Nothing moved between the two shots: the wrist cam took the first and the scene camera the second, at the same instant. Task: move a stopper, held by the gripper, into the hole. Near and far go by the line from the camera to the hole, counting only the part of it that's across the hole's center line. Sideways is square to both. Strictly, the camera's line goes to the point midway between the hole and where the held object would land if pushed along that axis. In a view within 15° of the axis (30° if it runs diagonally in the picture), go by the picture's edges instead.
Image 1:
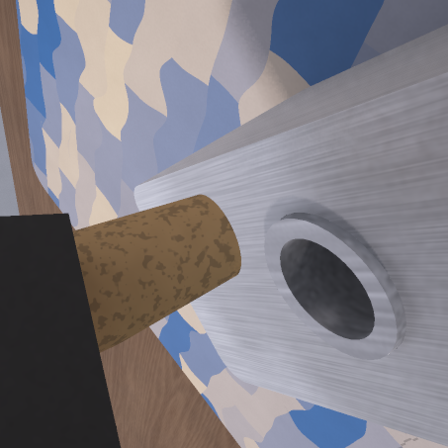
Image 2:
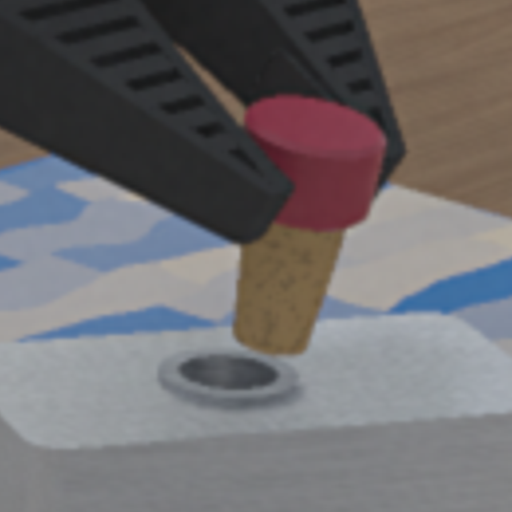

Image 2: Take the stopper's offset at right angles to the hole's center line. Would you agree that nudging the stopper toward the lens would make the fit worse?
Yes
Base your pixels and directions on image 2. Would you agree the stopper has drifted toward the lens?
Yes
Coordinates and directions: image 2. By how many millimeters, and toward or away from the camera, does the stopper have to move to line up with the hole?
13 mm away from the camera.
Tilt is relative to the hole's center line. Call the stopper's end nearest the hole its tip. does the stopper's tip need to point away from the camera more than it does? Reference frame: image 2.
no
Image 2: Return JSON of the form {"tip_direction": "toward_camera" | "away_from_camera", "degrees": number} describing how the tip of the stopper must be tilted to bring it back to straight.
{"tip_direction": "toward_camera", "degrees": 5}
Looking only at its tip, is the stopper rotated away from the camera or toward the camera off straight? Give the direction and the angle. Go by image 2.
Away from the camera, 5°
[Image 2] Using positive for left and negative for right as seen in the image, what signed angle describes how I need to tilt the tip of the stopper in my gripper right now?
-7°
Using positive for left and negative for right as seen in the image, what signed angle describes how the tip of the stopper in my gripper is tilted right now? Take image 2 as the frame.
7°
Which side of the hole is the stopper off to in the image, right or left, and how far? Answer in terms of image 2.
Right, 6 mm
